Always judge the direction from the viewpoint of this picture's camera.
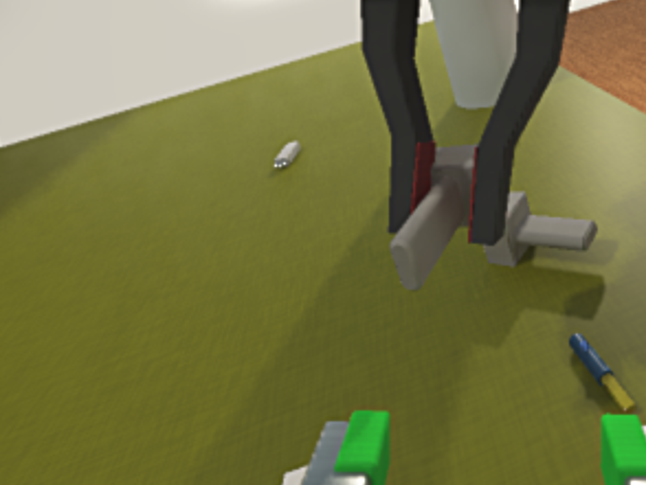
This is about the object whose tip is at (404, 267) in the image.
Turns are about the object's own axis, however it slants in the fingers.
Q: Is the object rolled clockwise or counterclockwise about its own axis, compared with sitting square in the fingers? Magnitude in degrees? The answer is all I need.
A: 13 degrees counterclockwise
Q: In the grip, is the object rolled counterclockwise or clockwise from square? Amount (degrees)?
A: 13 degrees counterclockwise
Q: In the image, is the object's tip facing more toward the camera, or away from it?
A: toward
